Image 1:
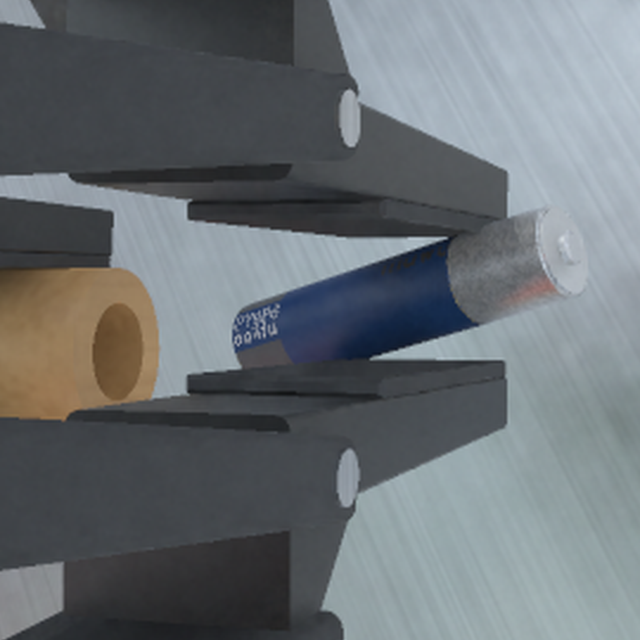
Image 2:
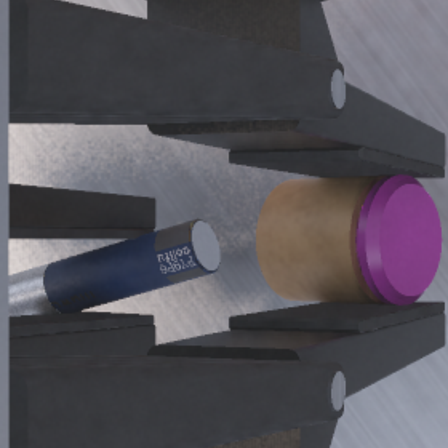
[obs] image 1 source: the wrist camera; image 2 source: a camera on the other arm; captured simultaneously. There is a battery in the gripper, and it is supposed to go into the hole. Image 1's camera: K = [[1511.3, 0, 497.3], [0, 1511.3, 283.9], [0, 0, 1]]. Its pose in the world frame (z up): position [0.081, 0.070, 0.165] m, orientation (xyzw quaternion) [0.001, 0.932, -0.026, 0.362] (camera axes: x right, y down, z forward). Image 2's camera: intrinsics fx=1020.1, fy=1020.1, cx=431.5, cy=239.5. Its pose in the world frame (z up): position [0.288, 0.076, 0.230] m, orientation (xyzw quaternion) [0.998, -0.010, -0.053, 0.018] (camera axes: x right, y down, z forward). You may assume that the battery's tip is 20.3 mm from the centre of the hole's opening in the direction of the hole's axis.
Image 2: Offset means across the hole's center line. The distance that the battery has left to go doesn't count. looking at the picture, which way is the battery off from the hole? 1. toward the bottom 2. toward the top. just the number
1
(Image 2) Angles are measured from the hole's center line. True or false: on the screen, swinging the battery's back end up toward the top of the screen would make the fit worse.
False
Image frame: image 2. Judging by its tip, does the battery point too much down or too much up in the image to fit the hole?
up
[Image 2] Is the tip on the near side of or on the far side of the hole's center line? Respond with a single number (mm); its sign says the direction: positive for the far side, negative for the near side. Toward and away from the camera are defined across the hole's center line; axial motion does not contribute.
-2
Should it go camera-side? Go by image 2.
No.
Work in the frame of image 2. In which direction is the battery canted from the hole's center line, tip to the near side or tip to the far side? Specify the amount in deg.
far side, 16°
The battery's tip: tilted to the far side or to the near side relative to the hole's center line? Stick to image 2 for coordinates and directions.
far side
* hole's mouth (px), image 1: x=118, y=351
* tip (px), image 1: x=260, y=345
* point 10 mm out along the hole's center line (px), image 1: x=190, y=352
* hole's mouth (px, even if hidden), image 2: x=297, y=240
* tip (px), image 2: x=206, y=245
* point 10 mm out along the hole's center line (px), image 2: x=254, y=240
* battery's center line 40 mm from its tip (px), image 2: x=28, y=297
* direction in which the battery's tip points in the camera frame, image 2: [0.93, -0.25, -0.28]
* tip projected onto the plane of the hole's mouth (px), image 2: x=291, y=246
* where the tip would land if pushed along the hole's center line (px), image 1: x=111, y=343
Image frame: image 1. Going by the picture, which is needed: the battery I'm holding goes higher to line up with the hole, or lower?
lower
